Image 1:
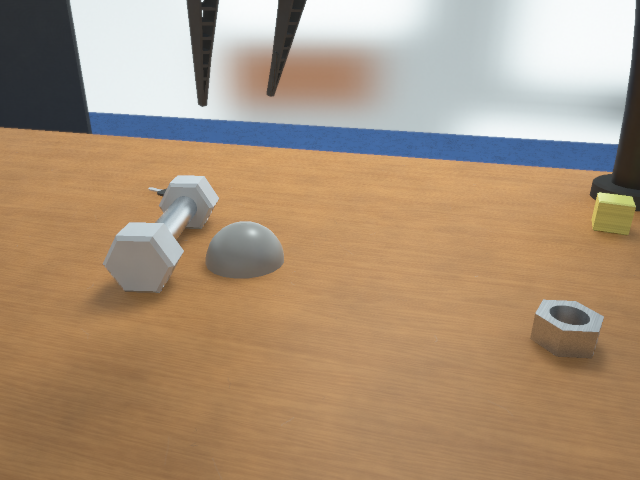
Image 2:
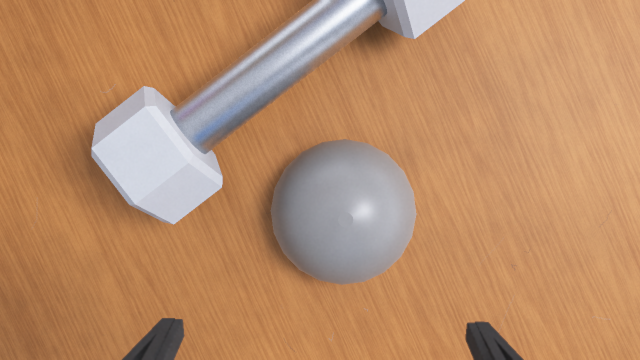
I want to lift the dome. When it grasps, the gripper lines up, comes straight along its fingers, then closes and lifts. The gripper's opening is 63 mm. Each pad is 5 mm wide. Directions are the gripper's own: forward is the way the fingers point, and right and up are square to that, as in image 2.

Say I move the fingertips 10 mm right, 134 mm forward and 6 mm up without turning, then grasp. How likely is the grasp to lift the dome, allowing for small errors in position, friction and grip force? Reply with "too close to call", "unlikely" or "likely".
unlikely

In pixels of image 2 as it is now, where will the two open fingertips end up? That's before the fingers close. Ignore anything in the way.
(278, 151) and (416, 152)

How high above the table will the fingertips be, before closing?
15 mm

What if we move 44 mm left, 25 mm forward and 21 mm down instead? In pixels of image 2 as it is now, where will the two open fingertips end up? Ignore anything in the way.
(56, 340) and (280, 342)

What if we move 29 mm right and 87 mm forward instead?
(318, 198) and (485, 199)

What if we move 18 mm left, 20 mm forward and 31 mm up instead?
(123, 169) and (382, 171)

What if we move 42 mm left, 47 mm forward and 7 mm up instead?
(83, 218) and (290, 220)

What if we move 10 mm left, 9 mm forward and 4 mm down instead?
(151, 320) and (412, 323)
